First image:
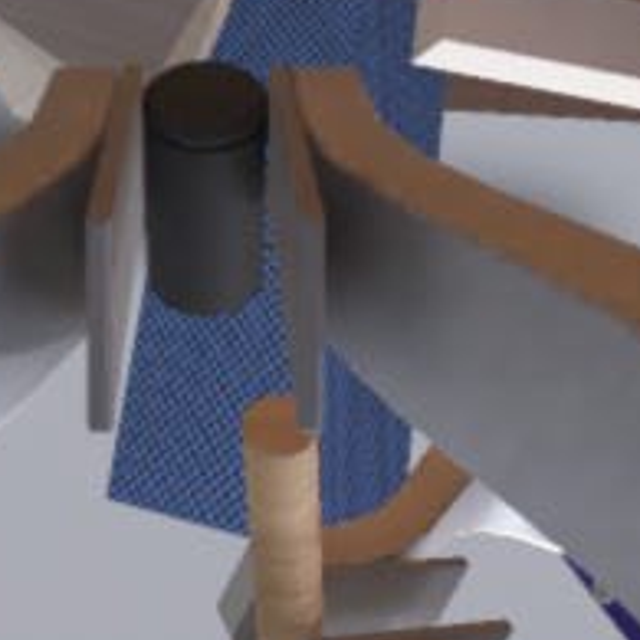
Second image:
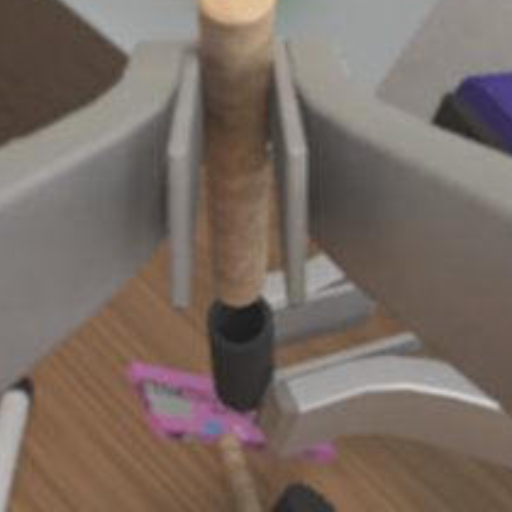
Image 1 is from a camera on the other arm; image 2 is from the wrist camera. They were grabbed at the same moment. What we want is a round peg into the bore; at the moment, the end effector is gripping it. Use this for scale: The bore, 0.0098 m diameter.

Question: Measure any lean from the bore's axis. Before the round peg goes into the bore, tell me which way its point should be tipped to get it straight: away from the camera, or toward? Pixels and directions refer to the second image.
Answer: Toward
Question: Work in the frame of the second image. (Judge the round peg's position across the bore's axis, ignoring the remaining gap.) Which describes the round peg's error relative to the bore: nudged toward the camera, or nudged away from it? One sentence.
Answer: It's nudged toward the camera.
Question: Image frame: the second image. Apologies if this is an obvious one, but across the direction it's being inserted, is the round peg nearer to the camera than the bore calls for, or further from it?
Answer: nearer
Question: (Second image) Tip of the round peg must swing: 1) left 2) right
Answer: 2
